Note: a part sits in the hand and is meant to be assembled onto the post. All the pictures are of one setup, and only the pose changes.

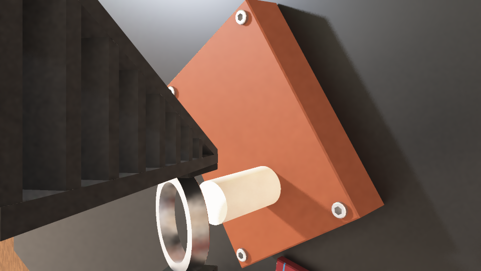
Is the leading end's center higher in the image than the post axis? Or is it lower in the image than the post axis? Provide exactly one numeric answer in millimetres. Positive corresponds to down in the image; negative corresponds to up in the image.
3.0
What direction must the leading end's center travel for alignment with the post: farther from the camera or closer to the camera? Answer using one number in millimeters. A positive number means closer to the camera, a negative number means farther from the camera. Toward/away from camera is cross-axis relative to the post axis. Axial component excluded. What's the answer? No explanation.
-4.2
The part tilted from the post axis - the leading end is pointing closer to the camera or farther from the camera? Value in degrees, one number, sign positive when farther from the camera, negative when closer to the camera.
-15
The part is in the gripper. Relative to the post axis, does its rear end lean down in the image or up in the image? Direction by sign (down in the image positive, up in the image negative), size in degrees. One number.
-9

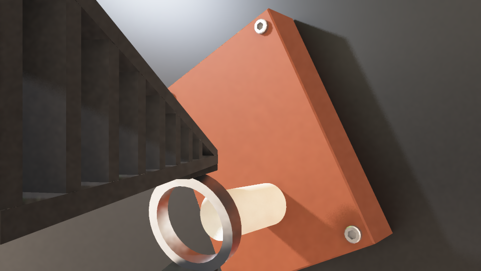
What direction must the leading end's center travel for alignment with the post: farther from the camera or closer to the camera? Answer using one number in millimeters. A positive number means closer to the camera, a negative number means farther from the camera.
5.0
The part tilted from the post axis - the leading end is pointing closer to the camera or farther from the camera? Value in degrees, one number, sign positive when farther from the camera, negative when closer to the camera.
2
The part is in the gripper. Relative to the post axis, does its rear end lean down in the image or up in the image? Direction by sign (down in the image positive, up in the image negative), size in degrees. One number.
14

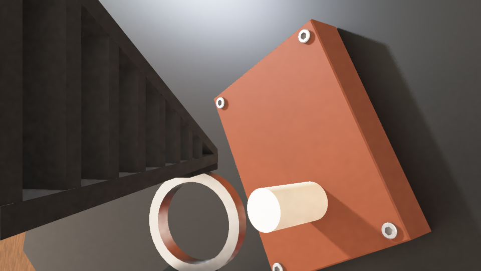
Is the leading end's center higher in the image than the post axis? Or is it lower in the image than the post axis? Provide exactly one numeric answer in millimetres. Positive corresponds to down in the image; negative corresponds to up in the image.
-0.8
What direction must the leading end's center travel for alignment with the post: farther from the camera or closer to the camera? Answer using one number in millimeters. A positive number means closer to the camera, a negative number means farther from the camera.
4.5
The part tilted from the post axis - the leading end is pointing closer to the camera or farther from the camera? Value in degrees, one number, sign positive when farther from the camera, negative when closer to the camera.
21
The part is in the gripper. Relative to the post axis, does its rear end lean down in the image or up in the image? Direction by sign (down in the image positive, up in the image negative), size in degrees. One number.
4

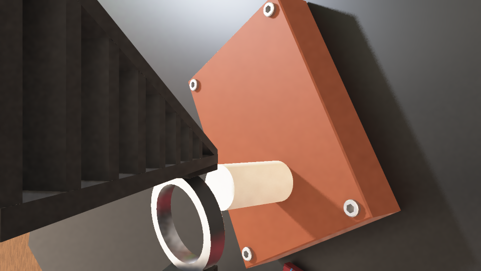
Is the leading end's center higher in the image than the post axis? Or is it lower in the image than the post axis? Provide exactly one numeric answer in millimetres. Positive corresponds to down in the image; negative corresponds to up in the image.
9.4
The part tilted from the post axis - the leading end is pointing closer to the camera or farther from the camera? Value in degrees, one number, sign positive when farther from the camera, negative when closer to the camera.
-2
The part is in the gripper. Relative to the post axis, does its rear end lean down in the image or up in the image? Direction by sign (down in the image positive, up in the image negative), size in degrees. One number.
9

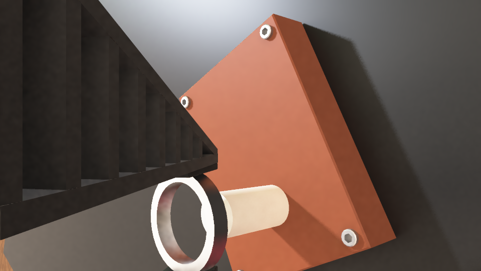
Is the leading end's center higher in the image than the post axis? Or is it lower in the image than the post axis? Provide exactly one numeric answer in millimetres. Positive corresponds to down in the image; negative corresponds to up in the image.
0.0
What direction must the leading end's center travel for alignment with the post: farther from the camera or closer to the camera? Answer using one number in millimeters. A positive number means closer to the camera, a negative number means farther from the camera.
0.0
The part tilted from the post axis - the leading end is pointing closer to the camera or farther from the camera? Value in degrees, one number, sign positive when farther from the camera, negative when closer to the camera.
0
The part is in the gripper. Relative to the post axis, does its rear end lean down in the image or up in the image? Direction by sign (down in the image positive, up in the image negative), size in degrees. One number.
0

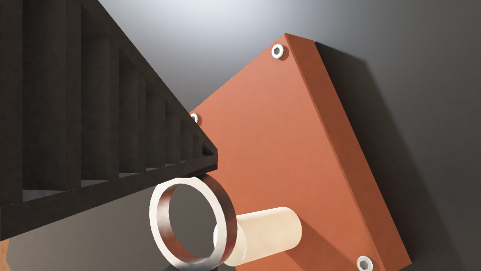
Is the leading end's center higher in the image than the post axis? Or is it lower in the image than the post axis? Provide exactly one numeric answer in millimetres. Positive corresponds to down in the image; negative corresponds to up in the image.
-9.9
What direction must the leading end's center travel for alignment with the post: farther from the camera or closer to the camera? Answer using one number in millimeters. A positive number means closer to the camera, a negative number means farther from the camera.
1.8
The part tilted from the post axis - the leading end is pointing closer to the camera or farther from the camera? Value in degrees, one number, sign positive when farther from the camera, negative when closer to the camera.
8
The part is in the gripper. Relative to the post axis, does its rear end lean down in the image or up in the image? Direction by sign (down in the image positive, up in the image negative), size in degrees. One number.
8

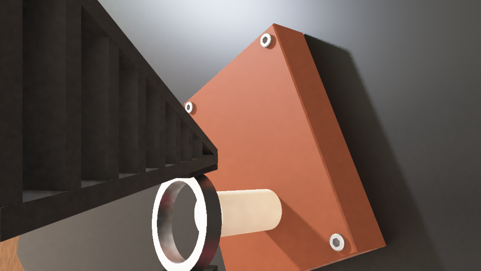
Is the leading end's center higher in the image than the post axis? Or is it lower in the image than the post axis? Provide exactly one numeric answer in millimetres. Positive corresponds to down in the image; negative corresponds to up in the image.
1.5
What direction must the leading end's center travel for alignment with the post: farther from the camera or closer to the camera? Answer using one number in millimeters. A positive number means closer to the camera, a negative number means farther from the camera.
-5.2
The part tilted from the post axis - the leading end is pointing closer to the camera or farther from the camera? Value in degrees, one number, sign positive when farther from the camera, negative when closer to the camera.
-3
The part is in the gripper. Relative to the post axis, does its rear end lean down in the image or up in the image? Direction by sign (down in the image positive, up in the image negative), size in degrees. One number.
-4
